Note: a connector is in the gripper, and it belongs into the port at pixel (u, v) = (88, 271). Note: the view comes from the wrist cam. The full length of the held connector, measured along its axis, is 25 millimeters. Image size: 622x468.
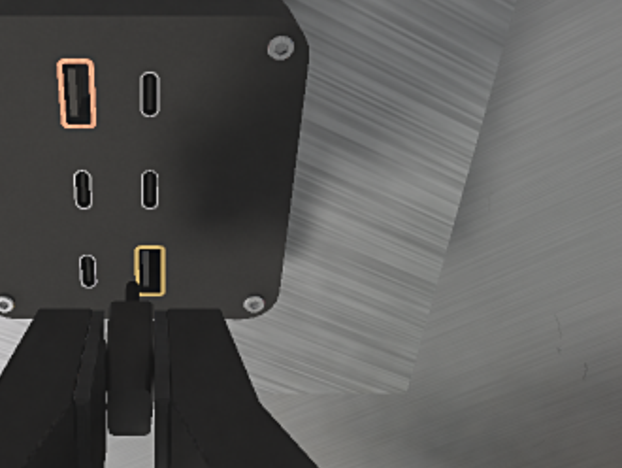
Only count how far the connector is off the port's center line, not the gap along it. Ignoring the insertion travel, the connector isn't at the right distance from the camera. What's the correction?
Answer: Move it farther from the camera.
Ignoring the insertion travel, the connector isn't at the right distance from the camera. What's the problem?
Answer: It's too close to the camera.
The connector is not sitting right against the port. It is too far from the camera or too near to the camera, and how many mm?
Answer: Too near to the camera, by 10.7 mm.
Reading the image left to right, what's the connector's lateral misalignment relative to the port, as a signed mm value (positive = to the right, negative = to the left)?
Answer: +9.3 mm
